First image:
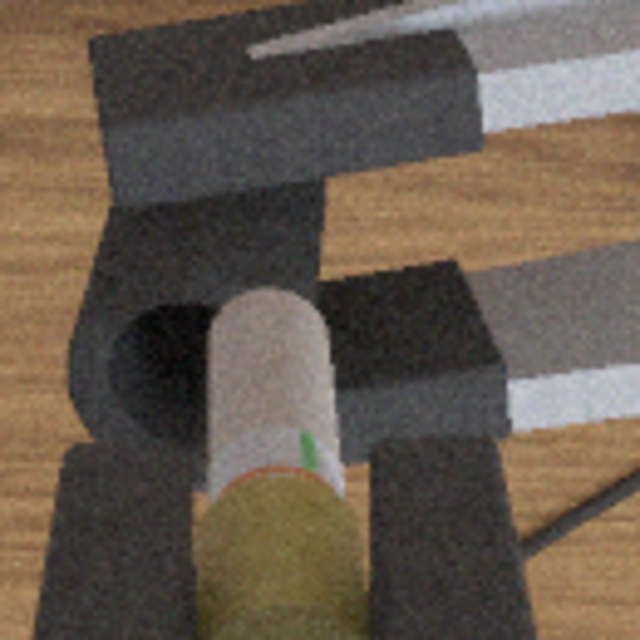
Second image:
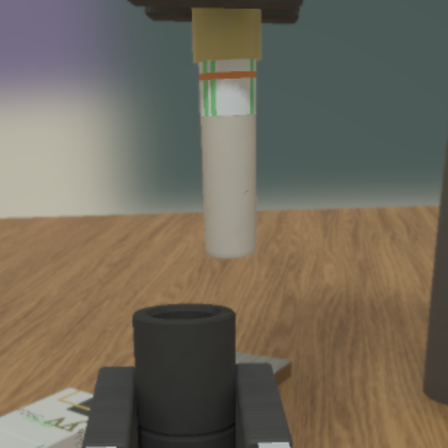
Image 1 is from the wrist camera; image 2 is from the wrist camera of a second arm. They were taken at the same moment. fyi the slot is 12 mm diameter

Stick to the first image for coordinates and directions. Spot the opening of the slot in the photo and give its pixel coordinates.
[185, 379]
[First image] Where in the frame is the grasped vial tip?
[268, 337]
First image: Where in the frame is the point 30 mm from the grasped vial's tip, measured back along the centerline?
[279, 558]
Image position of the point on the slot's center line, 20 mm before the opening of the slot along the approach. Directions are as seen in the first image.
[160, 509]
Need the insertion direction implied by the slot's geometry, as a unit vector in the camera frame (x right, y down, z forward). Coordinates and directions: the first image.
[0.05, -0.51, 0.86]
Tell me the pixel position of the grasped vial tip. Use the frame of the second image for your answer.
[230, 253]
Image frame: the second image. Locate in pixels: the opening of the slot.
[183, 311]
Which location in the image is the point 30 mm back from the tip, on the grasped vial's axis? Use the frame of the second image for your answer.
[227, 51]
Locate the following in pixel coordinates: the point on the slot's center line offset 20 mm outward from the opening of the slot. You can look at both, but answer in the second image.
[180, 196]
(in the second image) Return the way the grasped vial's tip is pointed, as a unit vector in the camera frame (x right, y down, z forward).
[0.04, 0.92, 0.38]
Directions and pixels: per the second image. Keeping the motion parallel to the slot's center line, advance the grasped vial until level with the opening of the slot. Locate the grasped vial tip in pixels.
[231, 319]
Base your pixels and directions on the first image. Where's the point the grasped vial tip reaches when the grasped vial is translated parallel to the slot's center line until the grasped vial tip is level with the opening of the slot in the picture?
[277, 272]
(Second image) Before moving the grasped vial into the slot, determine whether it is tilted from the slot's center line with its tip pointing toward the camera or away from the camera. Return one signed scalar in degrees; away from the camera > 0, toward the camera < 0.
5
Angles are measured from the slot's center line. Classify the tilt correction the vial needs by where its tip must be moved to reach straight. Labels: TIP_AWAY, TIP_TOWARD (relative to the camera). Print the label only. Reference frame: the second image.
TIP_TOWARD
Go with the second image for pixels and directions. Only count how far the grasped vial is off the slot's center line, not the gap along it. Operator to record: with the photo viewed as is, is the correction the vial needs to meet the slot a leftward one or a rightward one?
Leftward
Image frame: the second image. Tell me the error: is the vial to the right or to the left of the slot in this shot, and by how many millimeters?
To the right, 8.3 millimeters
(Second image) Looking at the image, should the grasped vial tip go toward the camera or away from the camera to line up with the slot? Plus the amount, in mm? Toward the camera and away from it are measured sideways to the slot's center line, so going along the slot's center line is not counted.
Away, 7.8 mm
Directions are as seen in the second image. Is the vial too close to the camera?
Yes.
